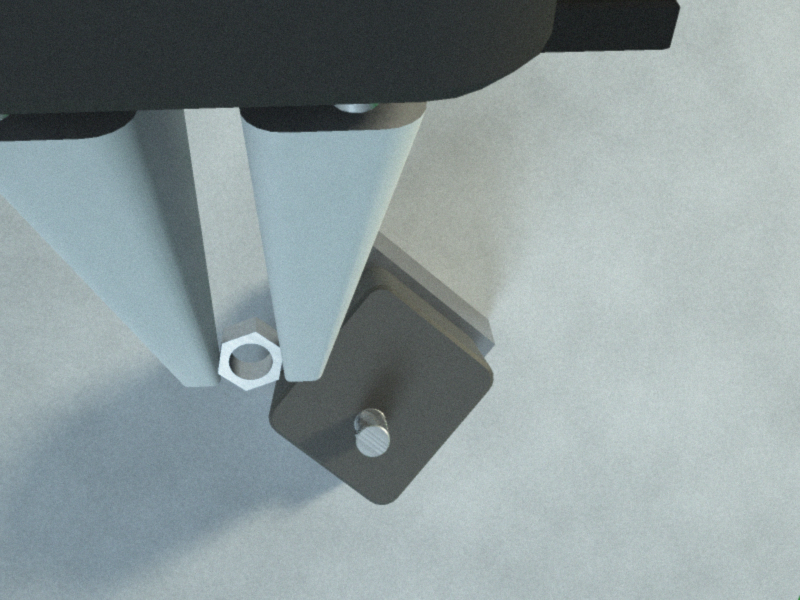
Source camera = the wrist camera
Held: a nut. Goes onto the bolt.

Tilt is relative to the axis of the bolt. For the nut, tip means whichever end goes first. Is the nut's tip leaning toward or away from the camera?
It's leaning toward the camera.
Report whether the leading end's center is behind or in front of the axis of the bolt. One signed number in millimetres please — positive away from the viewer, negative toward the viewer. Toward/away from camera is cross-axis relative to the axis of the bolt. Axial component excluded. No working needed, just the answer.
-16.9
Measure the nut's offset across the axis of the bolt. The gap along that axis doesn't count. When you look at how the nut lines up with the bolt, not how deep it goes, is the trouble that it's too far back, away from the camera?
No
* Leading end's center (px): (251, 344)
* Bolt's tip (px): (373, 441)
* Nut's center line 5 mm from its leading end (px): (250, 361)
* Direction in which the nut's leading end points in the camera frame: [-0.15, -0.48, 0.87]
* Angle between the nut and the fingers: 73°
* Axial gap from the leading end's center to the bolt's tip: 3.8 mm
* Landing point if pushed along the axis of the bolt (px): (253, 339)
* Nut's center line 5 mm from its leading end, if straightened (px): (248, 352)
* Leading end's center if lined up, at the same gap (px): (374, 449)
